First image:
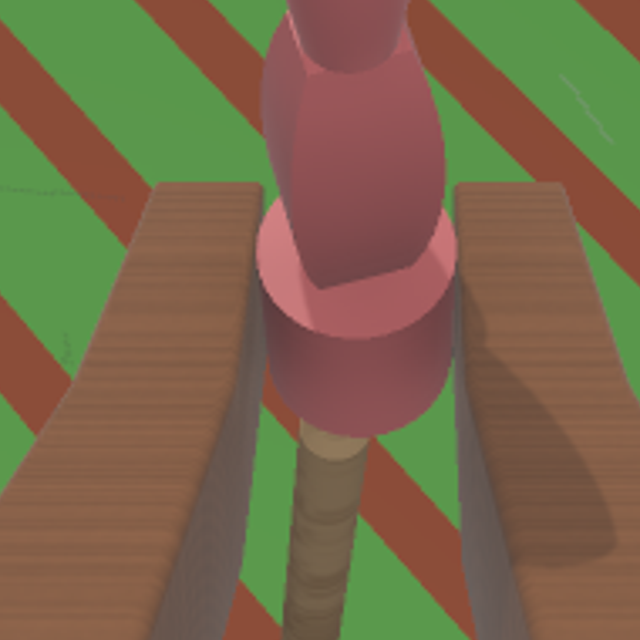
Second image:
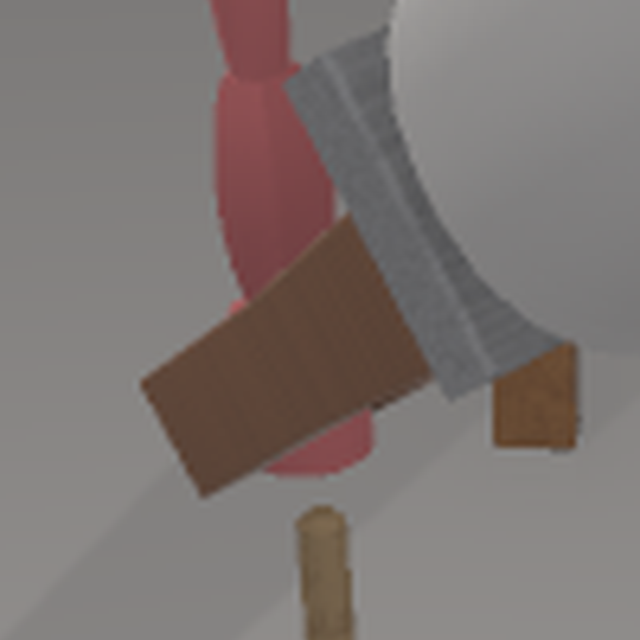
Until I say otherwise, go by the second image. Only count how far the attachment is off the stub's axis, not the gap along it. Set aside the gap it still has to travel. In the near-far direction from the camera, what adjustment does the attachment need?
Move it nearer the camera.
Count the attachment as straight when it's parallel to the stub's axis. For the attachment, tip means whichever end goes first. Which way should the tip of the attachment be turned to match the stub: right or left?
Left
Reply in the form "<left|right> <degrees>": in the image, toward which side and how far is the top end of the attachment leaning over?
left 3
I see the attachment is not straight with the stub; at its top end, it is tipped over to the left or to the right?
It is tipped to the left.
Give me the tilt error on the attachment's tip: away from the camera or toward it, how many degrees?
Away from the camera, 3°
